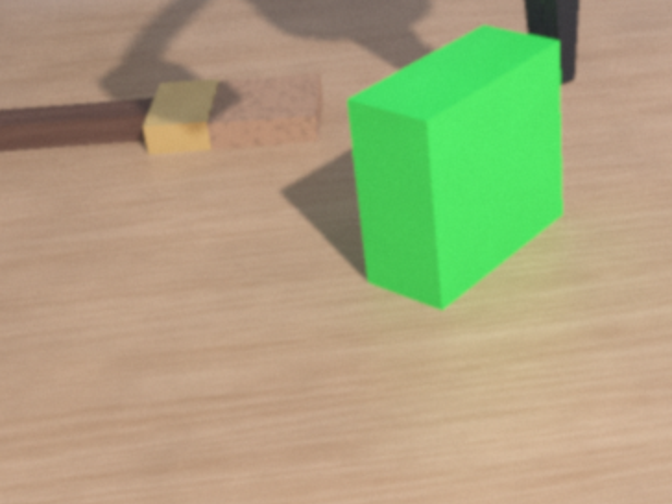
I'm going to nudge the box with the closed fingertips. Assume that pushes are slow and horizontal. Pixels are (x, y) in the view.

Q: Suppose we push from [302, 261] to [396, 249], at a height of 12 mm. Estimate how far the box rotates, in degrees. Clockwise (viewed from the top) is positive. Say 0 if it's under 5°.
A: -9
